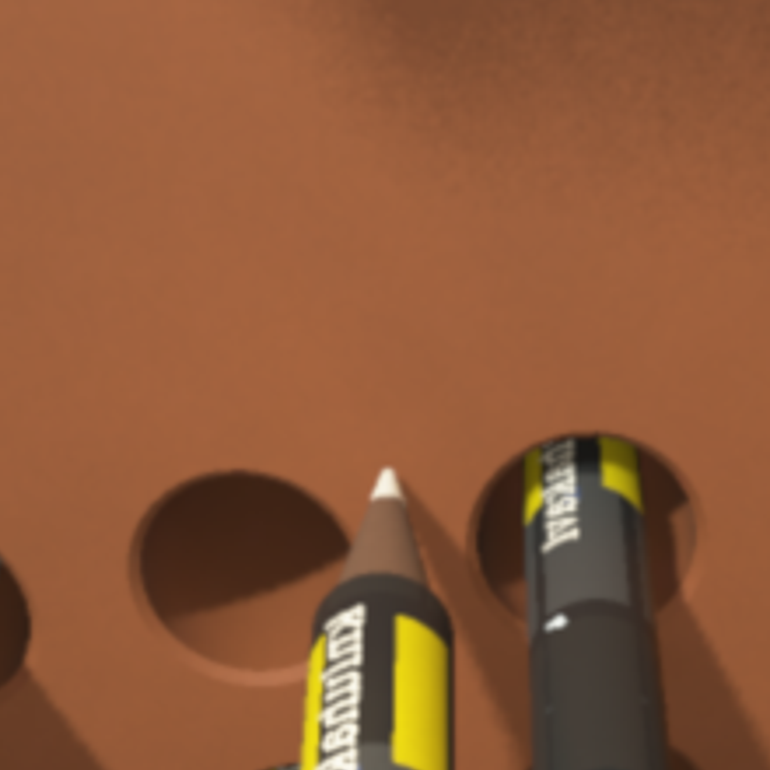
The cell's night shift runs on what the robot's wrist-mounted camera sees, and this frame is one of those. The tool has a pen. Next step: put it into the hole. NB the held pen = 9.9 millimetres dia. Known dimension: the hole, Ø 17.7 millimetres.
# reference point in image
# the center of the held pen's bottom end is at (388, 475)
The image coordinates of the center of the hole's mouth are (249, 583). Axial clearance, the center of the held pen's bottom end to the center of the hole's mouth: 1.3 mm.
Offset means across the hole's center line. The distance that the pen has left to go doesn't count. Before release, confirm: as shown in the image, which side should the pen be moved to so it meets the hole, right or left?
Left
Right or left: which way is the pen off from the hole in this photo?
It's off to the right.
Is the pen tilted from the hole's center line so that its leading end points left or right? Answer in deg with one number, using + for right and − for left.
-1
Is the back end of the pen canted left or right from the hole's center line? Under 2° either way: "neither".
neither
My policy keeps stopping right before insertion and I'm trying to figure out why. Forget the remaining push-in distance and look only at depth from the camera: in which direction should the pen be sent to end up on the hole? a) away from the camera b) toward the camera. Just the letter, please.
a
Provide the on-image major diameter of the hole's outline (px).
224 px
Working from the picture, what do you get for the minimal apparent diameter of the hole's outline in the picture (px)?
191 px
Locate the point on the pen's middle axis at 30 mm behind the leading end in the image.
(380, 708)
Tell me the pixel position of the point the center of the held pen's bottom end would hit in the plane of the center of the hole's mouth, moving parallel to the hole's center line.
(389, 467)
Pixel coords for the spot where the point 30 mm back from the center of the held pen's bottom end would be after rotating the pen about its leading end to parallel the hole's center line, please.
(375, 708)
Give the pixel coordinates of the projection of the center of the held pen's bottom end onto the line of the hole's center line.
(248, 591)
